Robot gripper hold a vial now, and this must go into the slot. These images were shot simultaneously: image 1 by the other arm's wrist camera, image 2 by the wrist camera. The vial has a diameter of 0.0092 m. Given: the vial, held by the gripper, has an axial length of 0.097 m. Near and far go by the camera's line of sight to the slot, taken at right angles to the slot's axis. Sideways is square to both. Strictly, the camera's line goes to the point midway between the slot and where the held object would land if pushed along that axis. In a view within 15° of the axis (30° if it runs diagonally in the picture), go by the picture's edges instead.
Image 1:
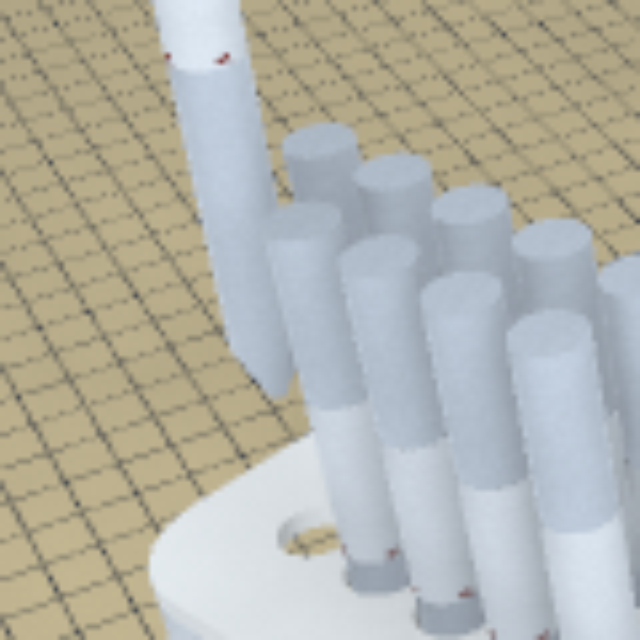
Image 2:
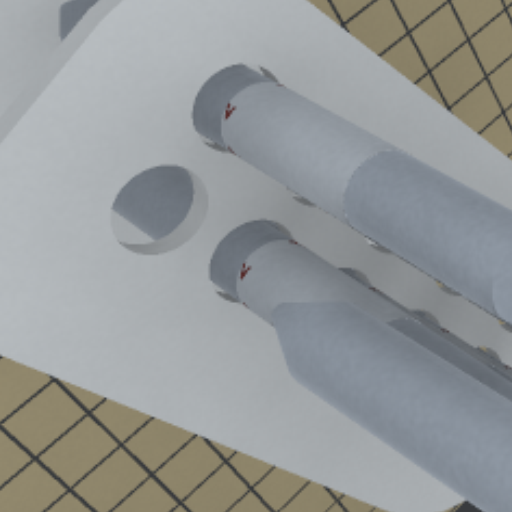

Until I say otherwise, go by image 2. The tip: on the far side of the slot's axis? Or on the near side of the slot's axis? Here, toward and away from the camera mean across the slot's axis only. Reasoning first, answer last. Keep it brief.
Image 2: tip at x=281, y=312, slot at x=160, y=210
Image 1: tip at x=278, y=393, slot at x=316, y=530
Let g be the gap along the axis, d the offset away from image 2's camera, and s the offset downward in image 2
s ≈ 1.4 mm
In image 2 it looks 15.4 mm out along the axis: 0.55 g + 0.84 d - 0.01 s = 15.4
In image 1 it looks 18.2 mm out along the axis: 0.8 g - 0.54 d - 0.25 s = 18.2
Solving: g = 24.7 mm, d = 2.2 mm
So: Far side
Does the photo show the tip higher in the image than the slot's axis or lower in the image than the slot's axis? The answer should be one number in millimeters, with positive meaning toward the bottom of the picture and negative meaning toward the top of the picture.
1.4
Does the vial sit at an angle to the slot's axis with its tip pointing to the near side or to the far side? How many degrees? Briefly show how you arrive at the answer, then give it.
If it were straight, the vial would be seen about 39° from end-on
It's seen about 41° from end-on
Its tail end leans 41 - 39 = 2° to the far side, so its tip points to the near side
So: Near side, 2°
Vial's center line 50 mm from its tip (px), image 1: x=204, y=41
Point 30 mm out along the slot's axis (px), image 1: x=269, y=347
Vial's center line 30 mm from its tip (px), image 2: x=468, y=436
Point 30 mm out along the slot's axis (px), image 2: x=305, y=311
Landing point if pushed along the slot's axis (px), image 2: x=166, y=230
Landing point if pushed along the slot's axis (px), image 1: x=317, y=542
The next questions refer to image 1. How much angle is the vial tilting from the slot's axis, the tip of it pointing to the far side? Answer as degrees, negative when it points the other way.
2
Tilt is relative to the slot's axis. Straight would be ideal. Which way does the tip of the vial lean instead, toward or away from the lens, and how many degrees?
Away from the lens, 2°
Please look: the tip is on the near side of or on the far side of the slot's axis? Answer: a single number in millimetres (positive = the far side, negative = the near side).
-2.6
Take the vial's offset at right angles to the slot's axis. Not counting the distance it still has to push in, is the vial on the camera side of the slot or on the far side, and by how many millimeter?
On the camera side, 2.6 mm.
